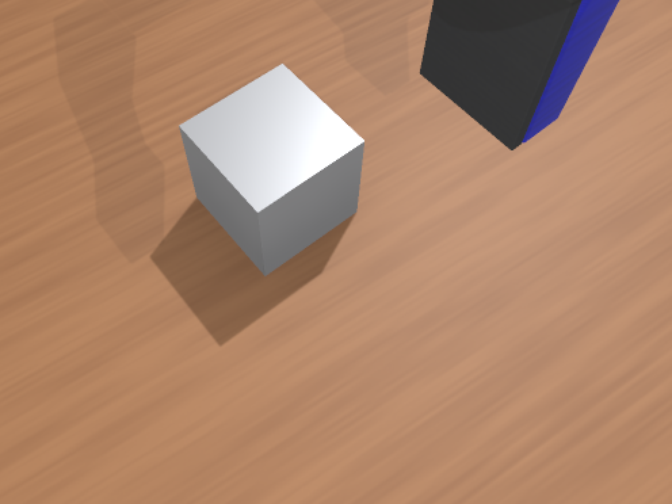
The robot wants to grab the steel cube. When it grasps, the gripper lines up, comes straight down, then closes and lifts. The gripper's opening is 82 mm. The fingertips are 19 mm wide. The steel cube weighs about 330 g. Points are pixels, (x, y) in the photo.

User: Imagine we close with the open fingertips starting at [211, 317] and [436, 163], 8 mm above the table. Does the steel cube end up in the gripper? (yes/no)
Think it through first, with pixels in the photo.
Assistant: Way in: clear.
The fingers overlap it by 27 mm from their tips.
Width at the pads: 34 mm
Once gripped, the pads press on it head-on.
Weight: about 330 g
Center of mass: [273, 171], 17 mm horizontally from the middle of where it's gripped
The pads can hold that.
Answer: yes
